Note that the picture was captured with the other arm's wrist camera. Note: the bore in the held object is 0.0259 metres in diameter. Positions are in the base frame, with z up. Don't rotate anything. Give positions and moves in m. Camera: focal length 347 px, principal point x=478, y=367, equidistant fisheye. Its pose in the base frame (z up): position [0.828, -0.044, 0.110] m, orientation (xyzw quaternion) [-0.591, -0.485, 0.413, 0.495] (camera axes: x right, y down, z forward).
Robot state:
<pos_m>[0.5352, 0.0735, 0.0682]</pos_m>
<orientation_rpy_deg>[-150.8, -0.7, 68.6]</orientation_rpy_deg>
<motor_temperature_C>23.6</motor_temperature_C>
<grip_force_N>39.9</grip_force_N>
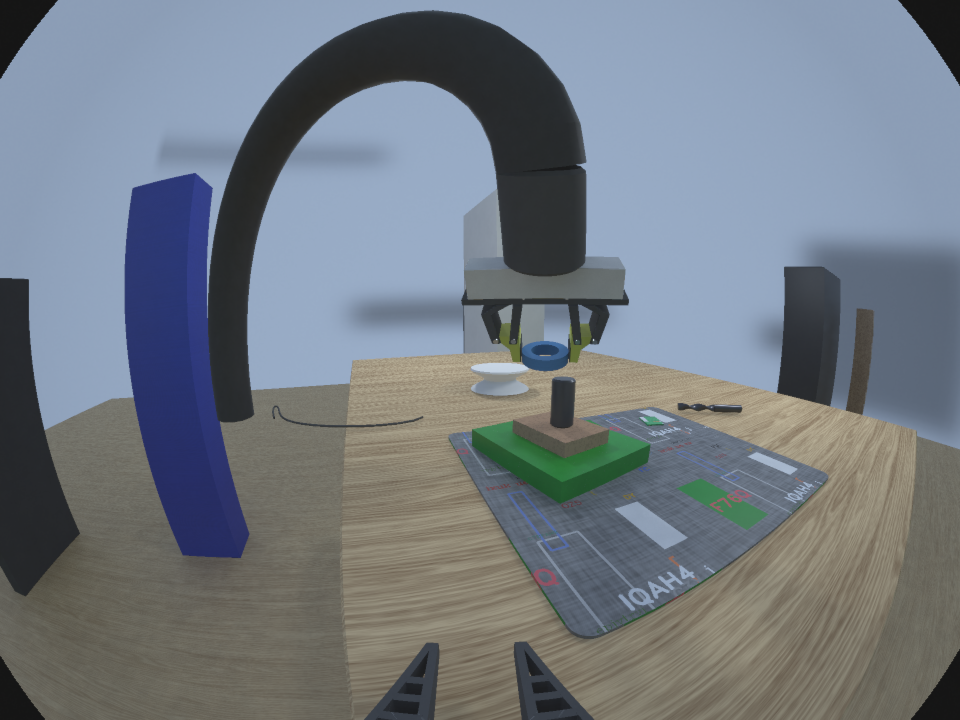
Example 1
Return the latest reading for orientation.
[-150.8, -0.7, 68.6]
